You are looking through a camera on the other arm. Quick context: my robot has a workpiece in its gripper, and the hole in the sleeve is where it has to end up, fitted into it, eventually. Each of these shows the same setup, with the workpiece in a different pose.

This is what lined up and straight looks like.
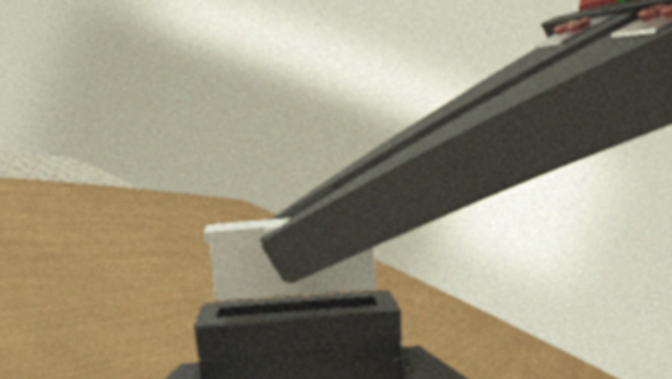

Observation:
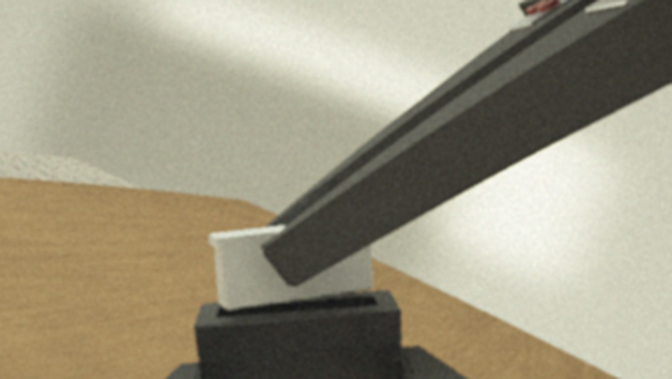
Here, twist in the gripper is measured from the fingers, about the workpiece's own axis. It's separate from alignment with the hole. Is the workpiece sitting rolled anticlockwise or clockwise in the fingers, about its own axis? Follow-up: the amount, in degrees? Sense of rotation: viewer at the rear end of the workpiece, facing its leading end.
20° anticlockwise
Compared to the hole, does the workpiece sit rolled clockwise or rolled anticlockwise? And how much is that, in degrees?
20° anticlockwise
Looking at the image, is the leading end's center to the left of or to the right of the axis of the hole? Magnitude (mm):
0 mm
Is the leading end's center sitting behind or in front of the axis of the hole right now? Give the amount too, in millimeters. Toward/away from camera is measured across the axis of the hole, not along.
3 mm behind
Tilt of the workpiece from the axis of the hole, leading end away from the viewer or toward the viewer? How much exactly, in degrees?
4° toward
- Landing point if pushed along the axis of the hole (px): (297, 302)

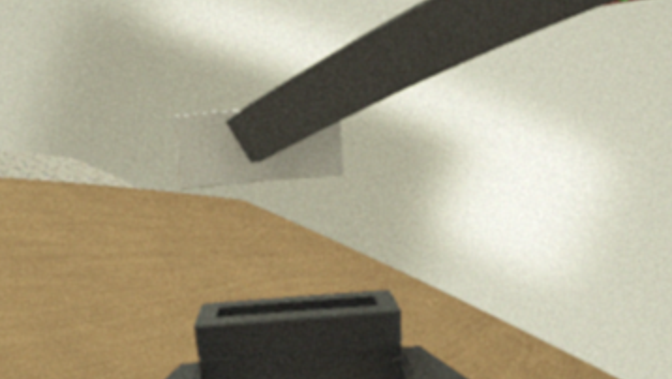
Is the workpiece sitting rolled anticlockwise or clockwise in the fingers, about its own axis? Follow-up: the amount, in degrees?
0°
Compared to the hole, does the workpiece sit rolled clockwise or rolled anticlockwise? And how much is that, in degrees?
4° anticlockwise
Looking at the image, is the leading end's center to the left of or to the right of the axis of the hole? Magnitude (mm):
5 mm left
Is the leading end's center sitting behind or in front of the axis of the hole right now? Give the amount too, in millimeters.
3 mm behind
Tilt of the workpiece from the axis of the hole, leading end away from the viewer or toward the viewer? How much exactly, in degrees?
0°
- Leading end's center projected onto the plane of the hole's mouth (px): (271, 304)

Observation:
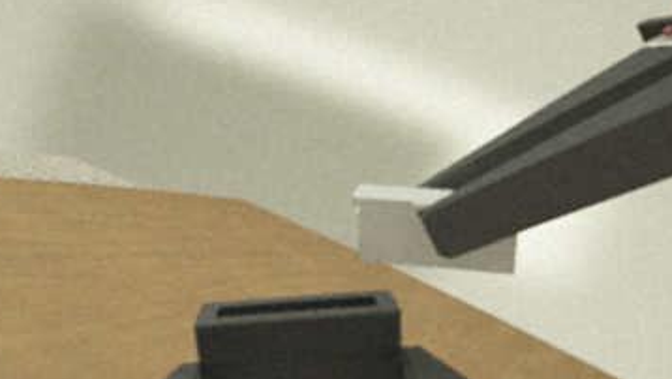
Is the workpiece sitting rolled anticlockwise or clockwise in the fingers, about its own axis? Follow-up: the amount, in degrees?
19° clockwise
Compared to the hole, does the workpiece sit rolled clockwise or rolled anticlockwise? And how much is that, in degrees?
19° clockwise
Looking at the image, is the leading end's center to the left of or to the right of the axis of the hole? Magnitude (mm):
29 mm right
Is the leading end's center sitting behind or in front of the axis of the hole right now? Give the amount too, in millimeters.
4 mm behind
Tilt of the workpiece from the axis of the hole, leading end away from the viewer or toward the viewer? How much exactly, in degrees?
13° away
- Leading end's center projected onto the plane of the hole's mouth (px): (437, 295)

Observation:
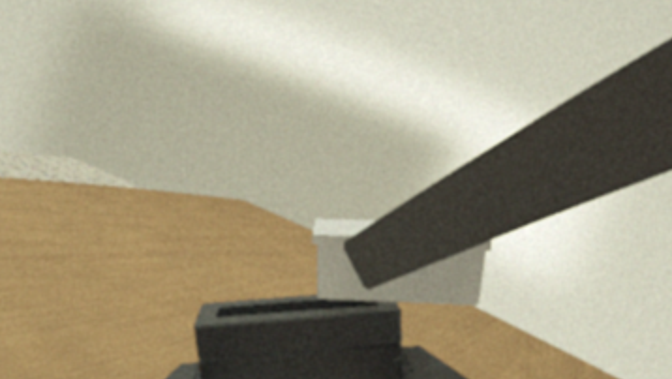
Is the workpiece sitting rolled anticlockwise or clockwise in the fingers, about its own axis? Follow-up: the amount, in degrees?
30° anticlockwise
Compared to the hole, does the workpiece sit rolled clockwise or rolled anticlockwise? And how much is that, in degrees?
8° clockwise
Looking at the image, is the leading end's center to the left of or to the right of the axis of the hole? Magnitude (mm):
21 mm right
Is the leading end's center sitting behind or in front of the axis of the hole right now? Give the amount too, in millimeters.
2 mm in front
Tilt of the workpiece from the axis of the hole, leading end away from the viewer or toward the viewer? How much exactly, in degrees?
14° away
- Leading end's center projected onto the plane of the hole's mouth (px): (398, 303)

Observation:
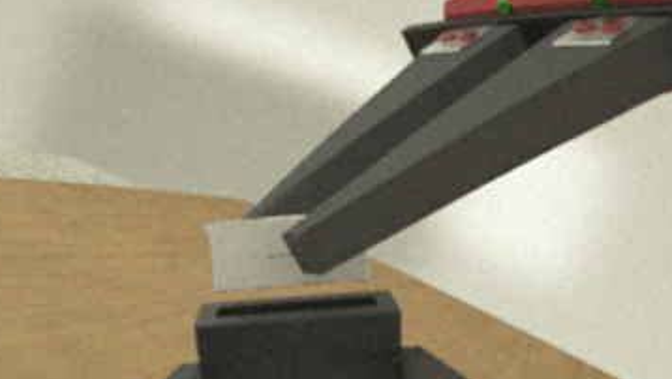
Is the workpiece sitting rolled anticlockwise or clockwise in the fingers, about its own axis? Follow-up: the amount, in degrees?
29° clockwise
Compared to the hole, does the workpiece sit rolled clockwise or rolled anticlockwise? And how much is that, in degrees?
2° clockwise
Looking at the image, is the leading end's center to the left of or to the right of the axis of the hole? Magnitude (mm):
1 mm left
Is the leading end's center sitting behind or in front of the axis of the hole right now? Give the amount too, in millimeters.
6 mm behind
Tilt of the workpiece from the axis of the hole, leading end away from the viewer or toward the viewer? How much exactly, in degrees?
10° toward
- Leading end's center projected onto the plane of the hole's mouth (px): (293, 298)
